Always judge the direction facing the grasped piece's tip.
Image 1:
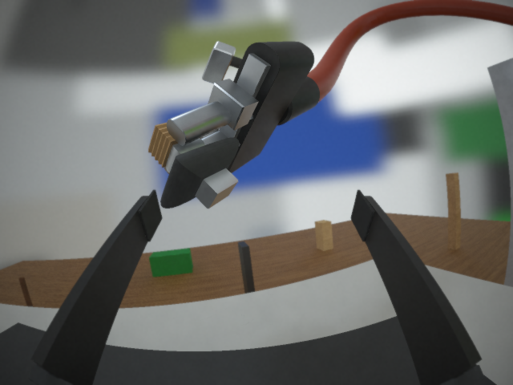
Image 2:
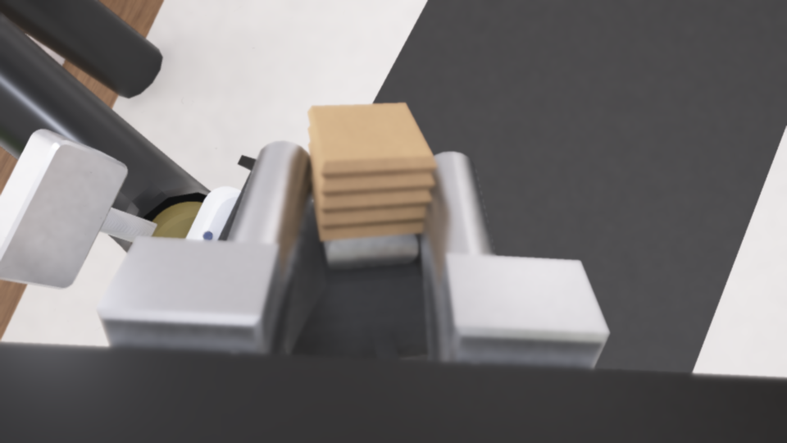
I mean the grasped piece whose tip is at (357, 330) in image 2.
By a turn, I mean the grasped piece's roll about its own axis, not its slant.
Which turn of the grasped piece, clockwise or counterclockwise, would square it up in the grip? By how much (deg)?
Counterclockwise, 12 deg
